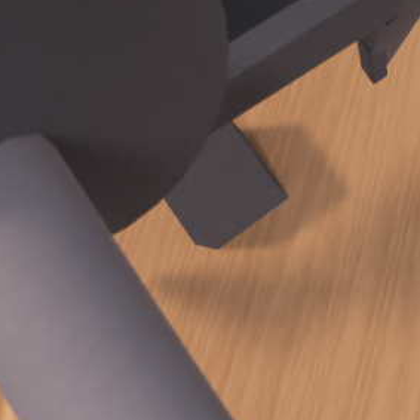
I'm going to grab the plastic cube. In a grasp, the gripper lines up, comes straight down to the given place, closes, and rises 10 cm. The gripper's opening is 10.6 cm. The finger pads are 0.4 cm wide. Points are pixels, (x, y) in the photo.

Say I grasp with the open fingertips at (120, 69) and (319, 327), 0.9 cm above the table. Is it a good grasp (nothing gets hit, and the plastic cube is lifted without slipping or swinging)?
Yes
